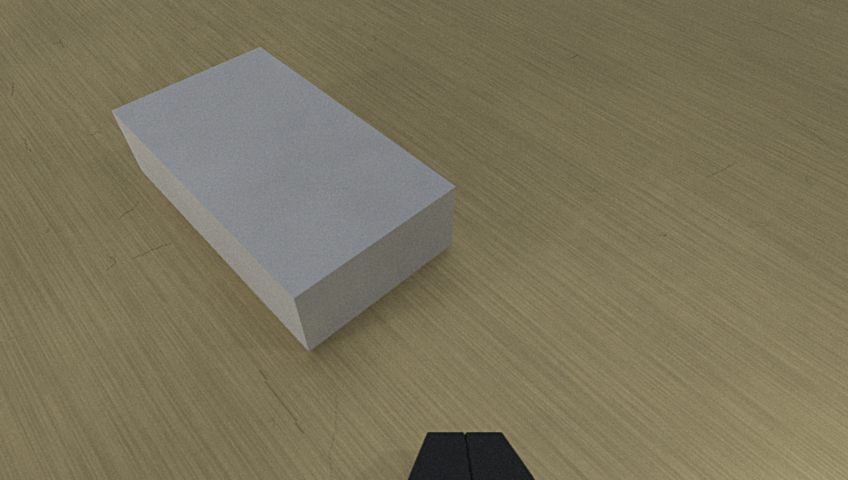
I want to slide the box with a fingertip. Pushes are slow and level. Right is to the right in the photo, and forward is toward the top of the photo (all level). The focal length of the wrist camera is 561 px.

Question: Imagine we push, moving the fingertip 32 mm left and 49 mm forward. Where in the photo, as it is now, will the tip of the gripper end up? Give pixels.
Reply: (335, 268)

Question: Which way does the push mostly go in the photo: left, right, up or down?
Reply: up

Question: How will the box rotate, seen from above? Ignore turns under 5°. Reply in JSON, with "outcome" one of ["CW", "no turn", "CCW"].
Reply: {"outcome": "no turn"}
